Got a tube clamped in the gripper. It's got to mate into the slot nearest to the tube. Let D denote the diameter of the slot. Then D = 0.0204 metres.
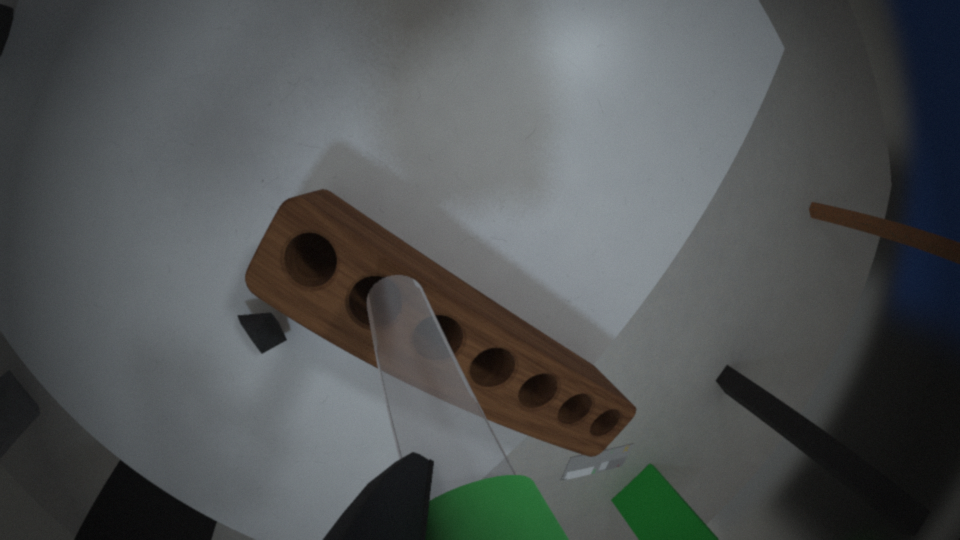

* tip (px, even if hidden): (395, 300)
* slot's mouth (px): (375, 303)
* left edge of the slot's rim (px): (348, 301)
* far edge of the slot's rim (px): (374, 327)
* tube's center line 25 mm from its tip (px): (410, 345)
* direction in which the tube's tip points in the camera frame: [-0.36, -0.41, 0.84]
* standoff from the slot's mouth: 12 mm
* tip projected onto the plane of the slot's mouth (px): (395, 288)
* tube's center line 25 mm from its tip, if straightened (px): (397, 334)

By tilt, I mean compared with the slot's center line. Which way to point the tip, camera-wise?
Away from the camera.

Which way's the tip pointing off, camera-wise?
Toward the camera.

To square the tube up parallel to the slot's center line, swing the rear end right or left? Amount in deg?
left, 8°

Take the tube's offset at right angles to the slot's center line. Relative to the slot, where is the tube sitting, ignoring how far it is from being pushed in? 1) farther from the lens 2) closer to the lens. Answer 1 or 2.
2

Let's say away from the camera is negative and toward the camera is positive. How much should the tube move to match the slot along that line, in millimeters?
-6 mm
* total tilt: 12°
